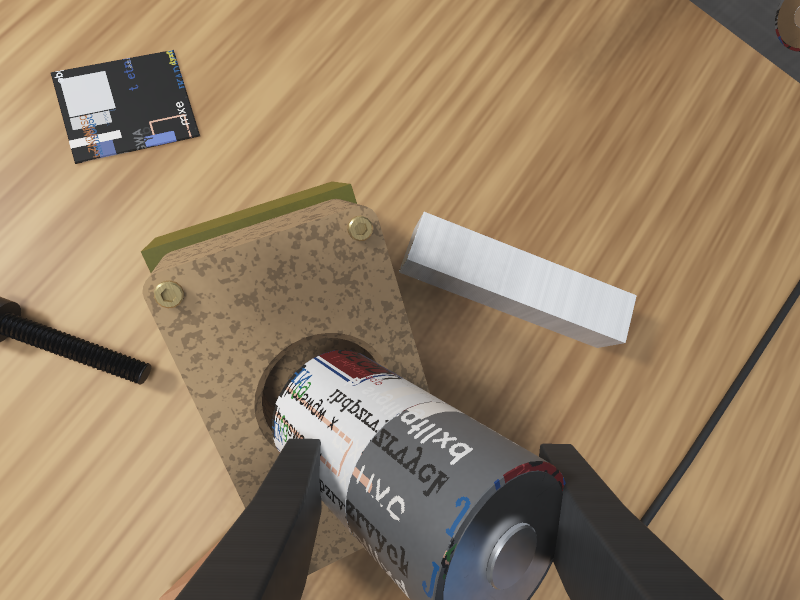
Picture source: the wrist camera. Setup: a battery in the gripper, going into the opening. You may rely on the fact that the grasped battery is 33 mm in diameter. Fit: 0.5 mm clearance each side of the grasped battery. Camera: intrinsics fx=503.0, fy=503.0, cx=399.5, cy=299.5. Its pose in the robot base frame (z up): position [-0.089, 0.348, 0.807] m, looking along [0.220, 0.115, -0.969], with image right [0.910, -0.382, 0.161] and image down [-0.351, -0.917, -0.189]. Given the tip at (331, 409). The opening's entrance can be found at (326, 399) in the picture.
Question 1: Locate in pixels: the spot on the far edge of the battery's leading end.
(348, 455)

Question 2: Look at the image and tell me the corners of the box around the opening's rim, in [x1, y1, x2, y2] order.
[262, 340, 385, 455]

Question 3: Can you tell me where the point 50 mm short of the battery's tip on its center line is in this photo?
(464, 517)

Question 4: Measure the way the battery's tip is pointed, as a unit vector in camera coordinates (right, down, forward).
[-0.60, -0.23, 0.77]

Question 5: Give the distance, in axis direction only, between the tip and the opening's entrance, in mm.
6.5 mm

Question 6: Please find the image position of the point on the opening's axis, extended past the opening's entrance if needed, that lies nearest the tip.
(331, 409)

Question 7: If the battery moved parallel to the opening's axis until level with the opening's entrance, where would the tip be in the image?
(326, 399)

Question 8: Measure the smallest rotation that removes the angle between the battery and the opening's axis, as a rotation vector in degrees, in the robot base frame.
[-7, -15, -8]

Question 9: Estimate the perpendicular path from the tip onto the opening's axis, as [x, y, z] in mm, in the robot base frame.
[0.0, 0.0, 0.0]

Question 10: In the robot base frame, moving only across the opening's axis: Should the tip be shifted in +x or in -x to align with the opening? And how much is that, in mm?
0.0 mm

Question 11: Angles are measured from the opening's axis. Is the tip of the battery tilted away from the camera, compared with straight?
No

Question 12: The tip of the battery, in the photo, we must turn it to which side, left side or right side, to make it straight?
right

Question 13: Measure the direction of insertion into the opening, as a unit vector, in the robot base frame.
[0.00, 0.45, -0.90]
